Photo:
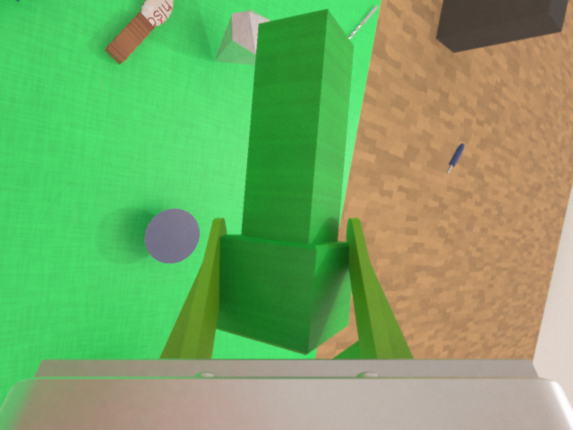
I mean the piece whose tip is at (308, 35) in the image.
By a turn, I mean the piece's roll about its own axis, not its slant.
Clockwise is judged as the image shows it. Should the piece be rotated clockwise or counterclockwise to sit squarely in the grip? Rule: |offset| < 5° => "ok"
clockwise
